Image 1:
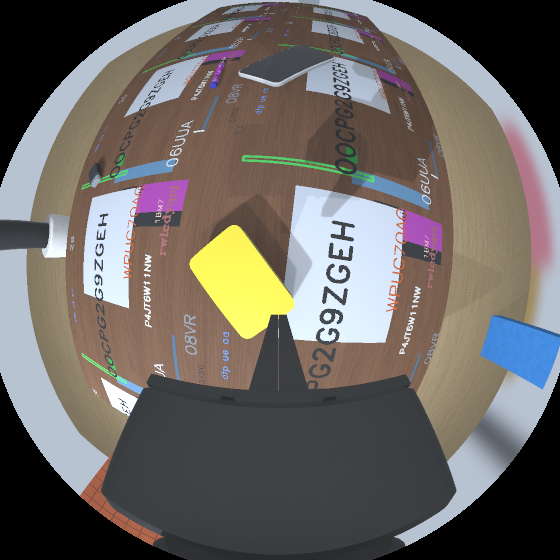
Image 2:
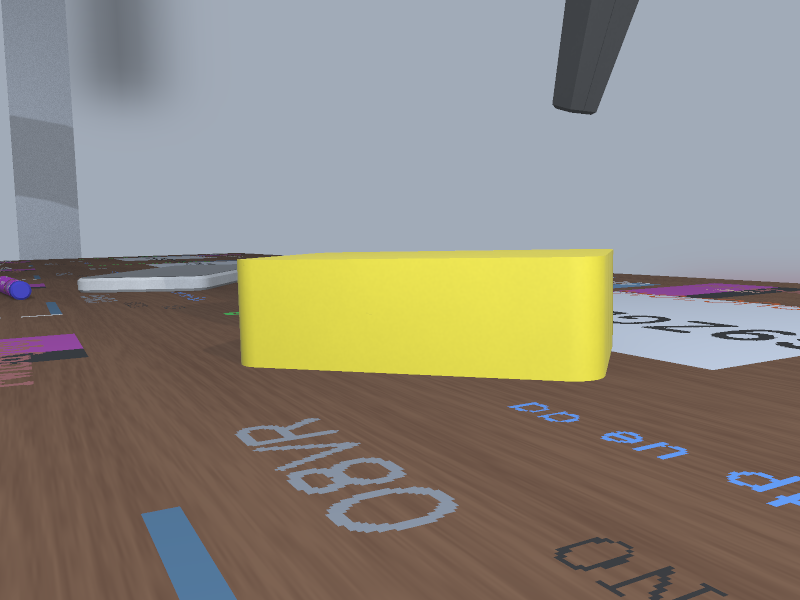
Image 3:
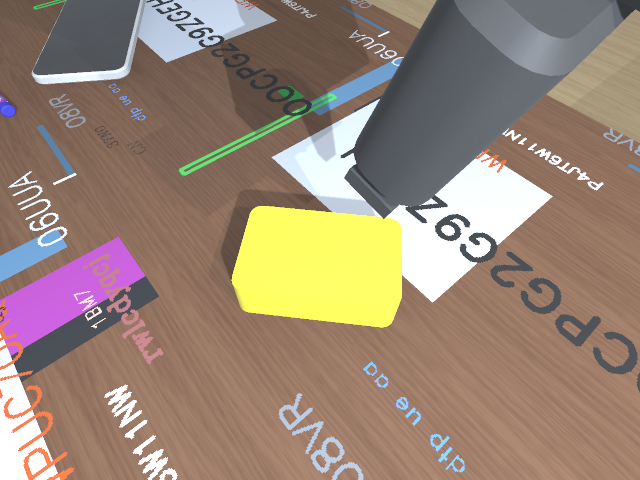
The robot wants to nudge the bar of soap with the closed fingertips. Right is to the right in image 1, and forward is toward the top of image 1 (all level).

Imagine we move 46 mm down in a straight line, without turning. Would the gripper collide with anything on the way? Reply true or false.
true
